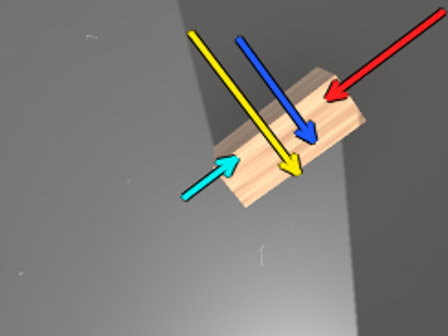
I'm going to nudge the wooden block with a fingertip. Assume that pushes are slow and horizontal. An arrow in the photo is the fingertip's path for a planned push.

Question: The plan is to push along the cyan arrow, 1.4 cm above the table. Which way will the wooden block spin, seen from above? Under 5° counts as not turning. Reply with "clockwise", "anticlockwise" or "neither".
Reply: neither
